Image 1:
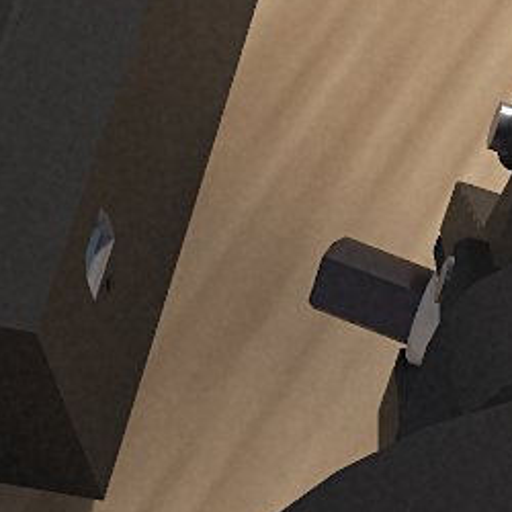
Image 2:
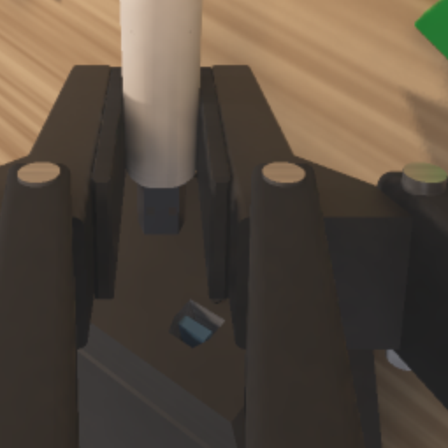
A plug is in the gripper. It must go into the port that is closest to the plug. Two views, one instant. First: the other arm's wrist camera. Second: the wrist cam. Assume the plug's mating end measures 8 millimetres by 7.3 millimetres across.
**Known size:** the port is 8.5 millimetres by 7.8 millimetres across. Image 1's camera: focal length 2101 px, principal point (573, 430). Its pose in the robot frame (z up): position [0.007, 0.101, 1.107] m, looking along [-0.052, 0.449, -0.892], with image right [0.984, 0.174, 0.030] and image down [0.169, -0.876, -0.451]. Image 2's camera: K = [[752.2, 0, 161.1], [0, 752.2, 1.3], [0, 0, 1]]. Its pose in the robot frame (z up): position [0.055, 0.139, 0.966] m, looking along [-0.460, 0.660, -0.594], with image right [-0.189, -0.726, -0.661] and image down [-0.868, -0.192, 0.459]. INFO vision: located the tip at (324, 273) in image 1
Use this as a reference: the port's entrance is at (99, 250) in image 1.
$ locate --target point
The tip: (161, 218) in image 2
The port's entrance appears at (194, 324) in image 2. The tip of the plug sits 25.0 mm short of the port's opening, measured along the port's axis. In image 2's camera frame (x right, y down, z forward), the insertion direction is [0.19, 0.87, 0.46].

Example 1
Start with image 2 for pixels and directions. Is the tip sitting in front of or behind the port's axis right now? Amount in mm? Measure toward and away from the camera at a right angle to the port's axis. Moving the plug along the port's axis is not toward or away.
1.9 mm behind
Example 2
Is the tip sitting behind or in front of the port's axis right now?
behind
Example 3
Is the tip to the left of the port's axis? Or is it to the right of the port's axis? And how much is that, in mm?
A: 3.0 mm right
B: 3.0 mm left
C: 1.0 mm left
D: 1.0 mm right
C
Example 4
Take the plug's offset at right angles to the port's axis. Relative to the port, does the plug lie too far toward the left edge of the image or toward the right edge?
It lies too far toward the left edge.
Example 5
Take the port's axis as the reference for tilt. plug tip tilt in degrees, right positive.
-10
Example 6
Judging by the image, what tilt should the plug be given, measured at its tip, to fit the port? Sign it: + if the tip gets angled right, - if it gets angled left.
10°
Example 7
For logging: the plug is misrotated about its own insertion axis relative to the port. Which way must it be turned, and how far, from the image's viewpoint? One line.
clockwise 42 degrees
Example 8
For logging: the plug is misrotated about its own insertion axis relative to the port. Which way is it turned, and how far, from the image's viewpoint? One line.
counterclockwise 42 degrees
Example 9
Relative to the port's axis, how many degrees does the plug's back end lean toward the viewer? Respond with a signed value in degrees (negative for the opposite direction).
6
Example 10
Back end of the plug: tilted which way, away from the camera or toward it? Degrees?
Toward the camera, 6°
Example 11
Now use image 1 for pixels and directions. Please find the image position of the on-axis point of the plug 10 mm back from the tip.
(407, 305)
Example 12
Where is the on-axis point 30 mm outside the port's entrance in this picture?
(364, 295)
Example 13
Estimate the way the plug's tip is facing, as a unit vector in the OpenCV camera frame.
[-0.93, -0.36, 0.07]
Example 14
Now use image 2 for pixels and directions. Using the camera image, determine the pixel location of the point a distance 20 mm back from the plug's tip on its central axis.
(161, 129)
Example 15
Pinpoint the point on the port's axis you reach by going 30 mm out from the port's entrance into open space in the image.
(163, 202)
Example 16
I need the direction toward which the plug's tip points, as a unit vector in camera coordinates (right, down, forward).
[0.00, 0.85, 0.53]
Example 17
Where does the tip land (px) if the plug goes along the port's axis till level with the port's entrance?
(186, 317)
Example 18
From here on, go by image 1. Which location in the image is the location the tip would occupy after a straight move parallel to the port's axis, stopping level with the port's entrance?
(104, 236)
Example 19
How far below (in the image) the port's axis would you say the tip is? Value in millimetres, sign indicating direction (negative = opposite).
-1.6
